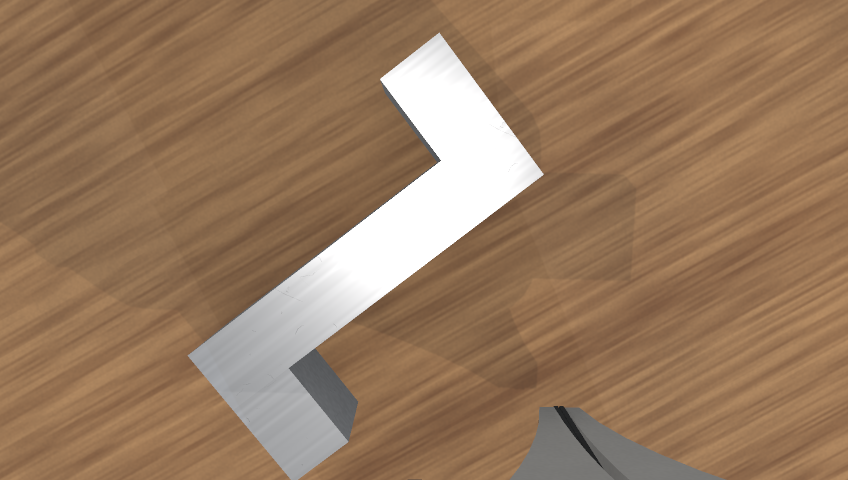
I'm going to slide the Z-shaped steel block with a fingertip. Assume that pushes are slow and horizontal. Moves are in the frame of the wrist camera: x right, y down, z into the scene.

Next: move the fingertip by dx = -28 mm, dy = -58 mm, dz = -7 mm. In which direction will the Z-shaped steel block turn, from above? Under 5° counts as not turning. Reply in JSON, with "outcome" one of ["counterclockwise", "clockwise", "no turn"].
{"outcome": "counterclockwise"}
